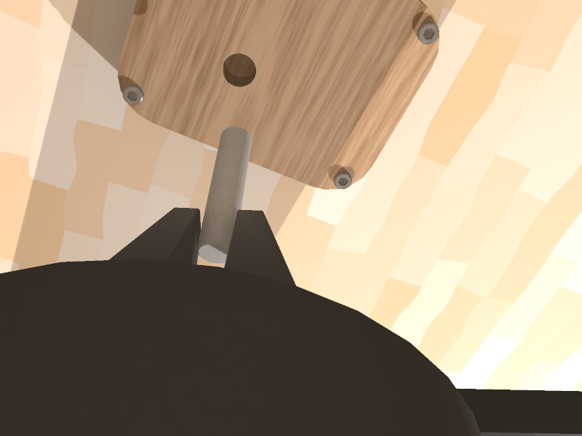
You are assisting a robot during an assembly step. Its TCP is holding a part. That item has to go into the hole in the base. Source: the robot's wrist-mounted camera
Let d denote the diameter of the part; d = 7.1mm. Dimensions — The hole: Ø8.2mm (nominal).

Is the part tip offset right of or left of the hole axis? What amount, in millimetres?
right, 2.1 mm

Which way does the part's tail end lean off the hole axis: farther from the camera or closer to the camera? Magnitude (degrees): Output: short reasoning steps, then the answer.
If it were straight, the part would be seen about 24° from end-on
It's seen about 43° from end-on
Its tail end leans 43 - 24 = 19° farther from the camera, so its leading end points closer to the camera
Answer: farther, 19°

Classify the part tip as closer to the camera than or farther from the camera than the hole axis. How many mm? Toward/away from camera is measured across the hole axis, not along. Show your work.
Leading end at (236, 137), hole at (239, 70)
Gap along the axis ≈ 16.3 mm
Pushed straight in, it lands at (240, 111)
Its miss has a component of 39.4 px farther from the camera
Scale that way ≈ 3.87 px/mm
Offset = 39.4 / 3.87 = 10.2 mm
Answer: farther, 10.2 mm

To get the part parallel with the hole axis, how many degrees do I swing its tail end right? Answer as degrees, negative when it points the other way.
1
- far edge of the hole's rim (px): (236, 86)
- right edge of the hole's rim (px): (255, 73)
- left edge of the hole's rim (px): (222, 66)
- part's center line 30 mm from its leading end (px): (217, 242)
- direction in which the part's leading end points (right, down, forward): [0.06, -0.77, 0.64]
